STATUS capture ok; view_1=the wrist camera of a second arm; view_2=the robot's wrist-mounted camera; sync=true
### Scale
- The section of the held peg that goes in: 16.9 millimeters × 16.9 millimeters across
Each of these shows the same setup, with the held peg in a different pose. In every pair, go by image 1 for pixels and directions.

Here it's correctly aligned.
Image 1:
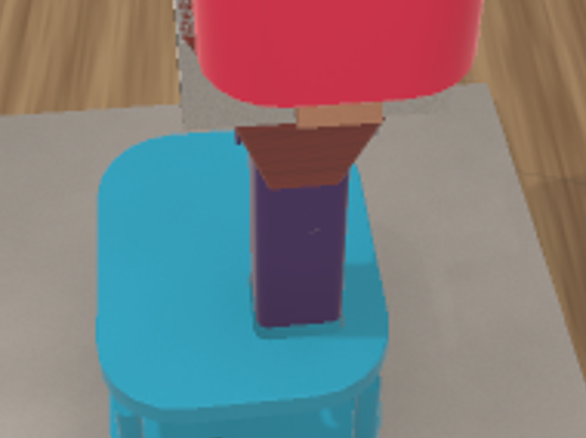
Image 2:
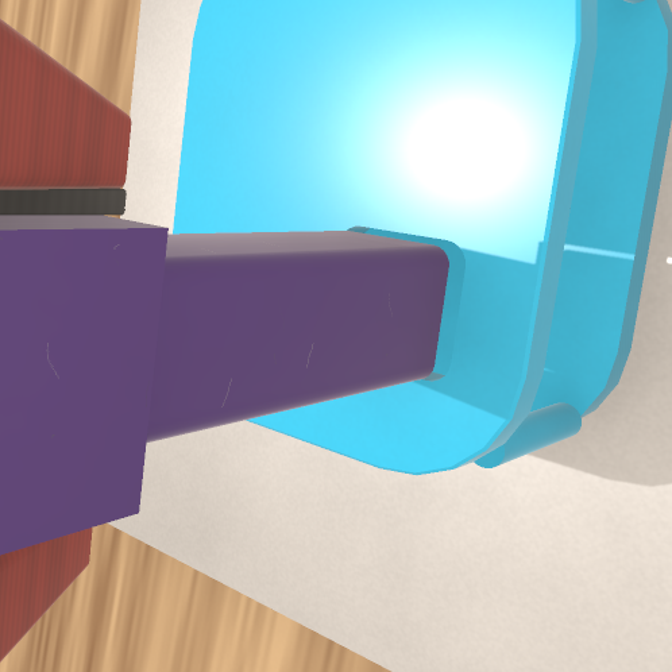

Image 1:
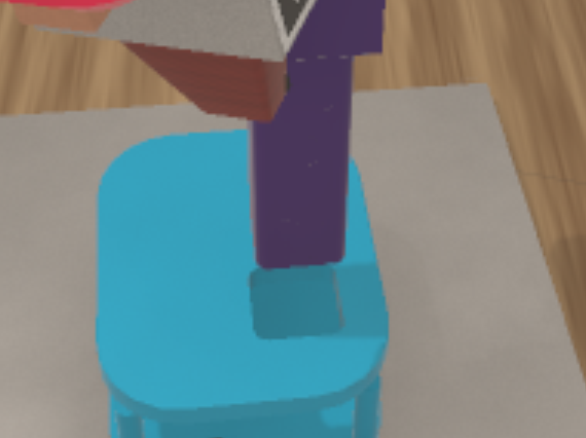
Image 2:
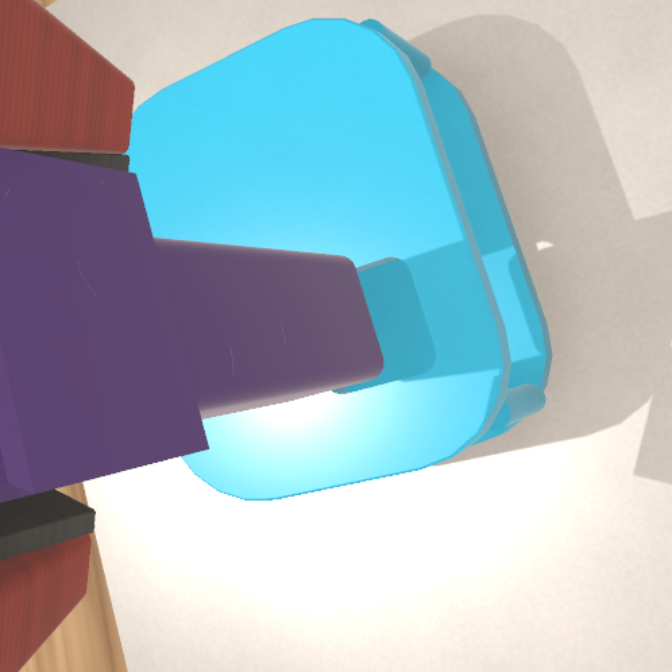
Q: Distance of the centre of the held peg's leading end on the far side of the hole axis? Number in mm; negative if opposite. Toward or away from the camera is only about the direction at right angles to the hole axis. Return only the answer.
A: 0.0
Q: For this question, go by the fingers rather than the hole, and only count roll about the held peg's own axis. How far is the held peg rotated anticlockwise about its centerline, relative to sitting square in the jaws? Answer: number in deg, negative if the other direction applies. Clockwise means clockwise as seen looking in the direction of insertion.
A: 28
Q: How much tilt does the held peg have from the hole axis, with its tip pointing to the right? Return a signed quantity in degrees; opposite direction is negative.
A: 0
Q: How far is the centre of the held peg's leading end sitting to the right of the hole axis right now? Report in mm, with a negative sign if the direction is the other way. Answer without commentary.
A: 0.0
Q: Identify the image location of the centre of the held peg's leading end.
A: [296, 231]
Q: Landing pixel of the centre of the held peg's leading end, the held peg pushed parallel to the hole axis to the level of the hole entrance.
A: [295, 300]

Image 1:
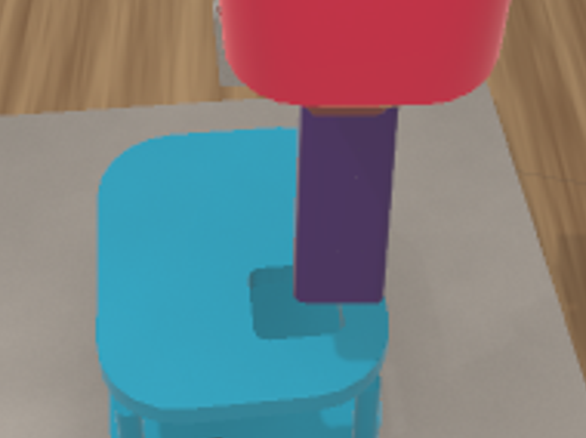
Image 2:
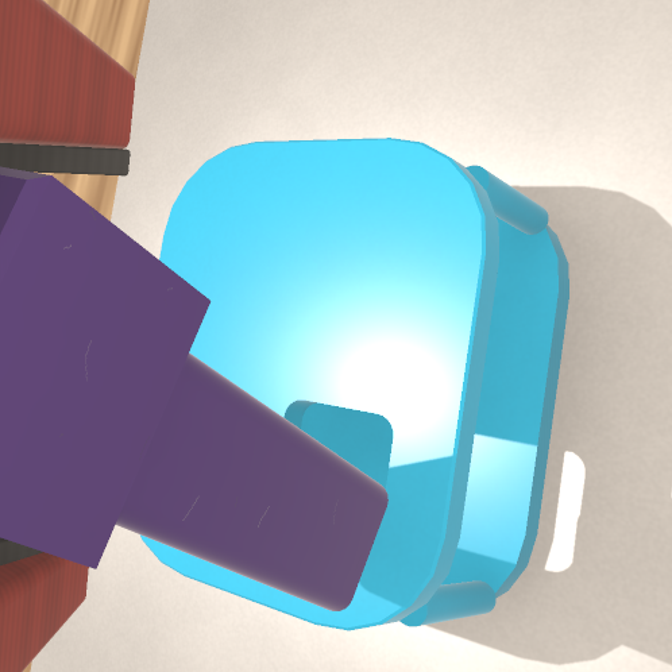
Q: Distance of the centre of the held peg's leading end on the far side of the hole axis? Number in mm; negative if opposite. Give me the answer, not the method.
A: -5.7
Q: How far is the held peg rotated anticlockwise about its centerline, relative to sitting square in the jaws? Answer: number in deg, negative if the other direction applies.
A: -1
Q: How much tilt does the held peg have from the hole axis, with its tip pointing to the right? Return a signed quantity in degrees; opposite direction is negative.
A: -1
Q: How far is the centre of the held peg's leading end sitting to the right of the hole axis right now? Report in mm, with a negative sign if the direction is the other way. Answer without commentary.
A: 8.1
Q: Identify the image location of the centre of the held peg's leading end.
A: [337, 275]
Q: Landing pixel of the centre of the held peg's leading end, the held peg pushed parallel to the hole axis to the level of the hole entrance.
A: [335, 325]

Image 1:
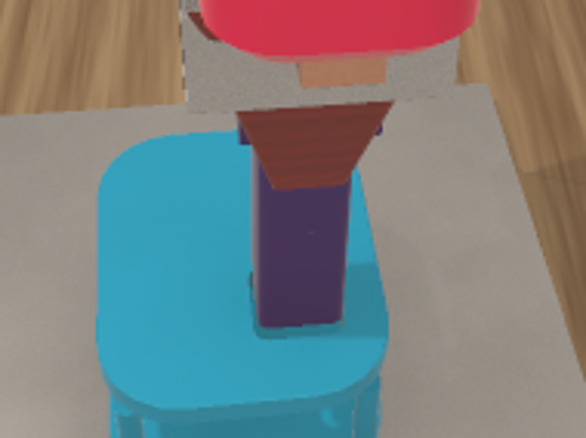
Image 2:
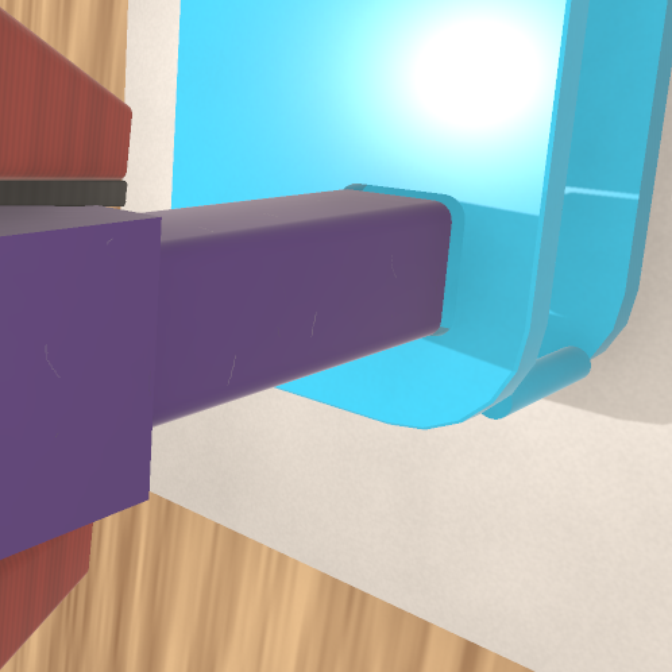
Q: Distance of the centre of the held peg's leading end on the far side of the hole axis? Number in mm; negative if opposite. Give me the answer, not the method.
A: 0.0
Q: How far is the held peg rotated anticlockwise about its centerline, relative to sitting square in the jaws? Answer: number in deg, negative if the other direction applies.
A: 0
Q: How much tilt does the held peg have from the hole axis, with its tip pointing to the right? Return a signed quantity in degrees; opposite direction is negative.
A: 0
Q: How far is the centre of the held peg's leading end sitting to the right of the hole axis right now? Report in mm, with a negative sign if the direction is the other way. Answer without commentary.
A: 0.3
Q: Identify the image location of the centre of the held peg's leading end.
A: [296, 291]
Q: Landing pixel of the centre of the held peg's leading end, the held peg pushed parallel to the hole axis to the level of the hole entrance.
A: [296, 300]

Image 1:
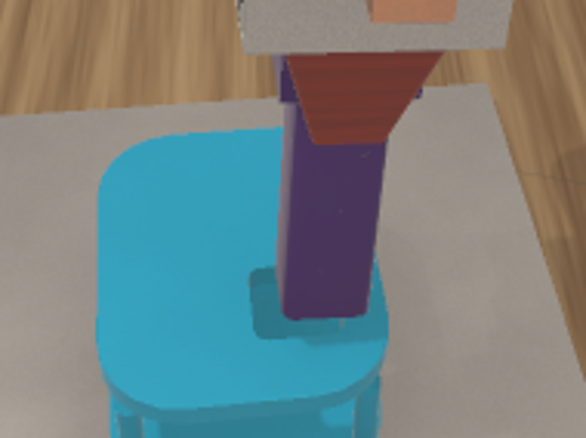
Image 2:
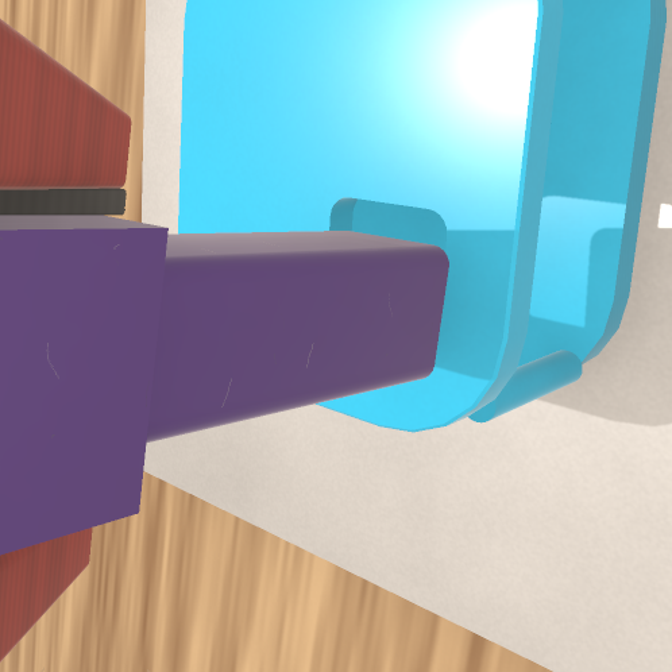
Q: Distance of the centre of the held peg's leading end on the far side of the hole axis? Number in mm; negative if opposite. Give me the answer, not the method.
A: -2.0
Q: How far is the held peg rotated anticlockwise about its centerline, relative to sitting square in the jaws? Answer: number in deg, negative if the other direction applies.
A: 0
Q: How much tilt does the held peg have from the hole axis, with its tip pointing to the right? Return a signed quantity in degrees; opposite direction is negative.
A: -2
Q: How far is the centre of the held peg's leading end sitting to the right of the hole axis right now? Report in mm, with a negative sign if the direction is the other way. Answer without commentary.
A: 5.0
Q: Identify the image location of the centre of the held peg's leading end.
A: [321, 286]
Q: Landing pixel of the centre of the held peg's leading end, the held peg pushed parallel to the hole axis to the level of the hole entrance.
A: [320, 308]
